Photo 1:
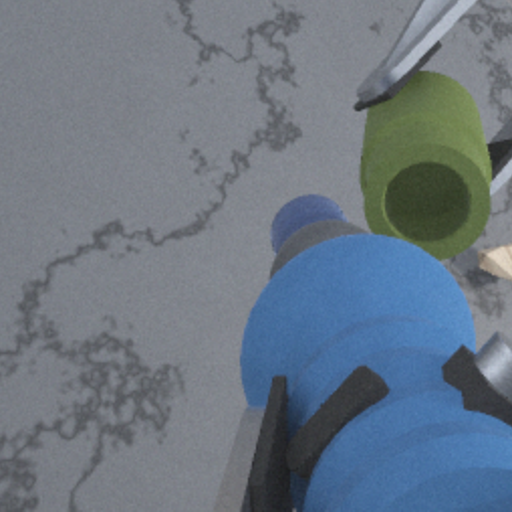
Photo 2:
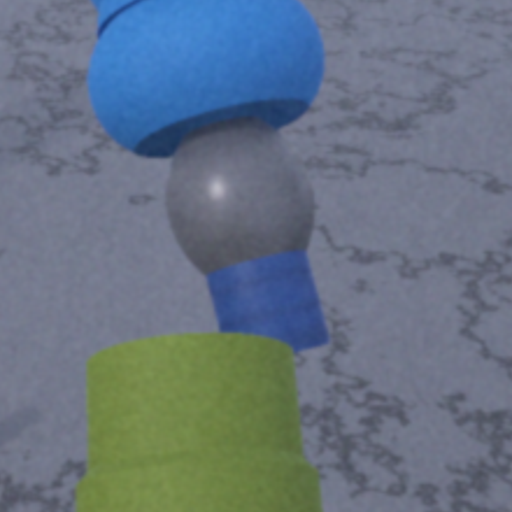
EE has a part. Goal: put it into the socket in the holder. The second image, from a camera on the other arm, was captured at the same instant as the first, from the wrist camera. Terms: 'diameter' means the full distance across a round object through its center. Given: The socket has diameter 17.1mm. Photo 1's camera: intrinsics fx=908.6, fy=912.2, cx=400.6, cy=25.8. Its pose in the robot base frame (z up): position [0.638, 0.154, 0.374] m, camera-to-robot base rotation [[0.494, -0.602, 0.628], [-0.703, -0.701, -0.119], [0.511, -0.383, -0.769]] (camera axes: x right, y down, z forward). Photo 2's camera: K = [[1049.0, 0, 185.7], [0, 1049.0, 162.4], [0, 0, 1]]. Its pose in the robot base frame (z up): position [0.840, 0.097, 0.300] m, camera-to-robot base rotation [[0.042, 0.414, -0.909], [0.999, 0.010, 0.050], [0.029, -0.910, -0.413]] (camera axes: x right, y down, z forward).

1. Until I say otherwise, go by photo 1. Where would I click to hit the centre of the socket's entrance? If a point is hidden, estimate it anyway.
(427, 203)
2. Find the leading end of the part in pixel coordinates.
(308, 229)
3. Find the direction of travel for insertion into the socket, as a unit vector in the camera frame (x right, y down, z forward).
[0.01, -0.24, 0.97]
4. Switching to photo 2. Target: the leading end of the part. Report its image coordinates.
(280, 356)
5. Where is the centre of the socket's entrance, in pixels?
(189, 360)
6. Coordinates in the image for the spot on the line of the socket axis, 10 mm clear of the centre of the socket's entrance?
(185, 282)
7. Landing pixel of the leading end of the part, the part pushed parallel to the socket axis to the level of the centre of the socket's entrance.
(283, 389)
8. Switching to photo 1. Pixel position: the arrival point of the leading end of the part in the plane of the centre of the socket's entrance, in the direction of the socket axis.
(310, 218)
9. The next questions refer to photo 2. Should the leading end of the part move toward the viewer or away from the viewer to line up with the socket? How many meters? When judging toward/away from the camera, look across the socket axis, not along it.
Toward, 0.0203 m
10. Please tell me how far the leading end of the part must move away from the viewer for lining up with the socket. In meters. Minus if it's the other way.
-0.0203
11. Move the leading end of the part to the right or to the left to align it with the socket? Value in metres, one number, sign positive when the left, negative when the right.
+0.0119
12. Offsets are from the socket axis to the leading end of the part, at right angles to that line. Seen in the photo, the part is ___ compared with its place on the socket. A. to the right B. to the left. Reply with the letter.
A
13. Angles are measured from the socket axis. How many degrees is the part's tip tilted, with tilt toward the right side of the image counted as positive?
10°
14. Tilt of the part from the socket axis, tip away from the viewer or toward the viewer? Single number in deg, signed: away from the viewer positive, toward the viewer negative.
+13
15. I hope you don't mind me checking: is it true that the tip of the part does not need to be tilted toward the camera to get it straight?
No
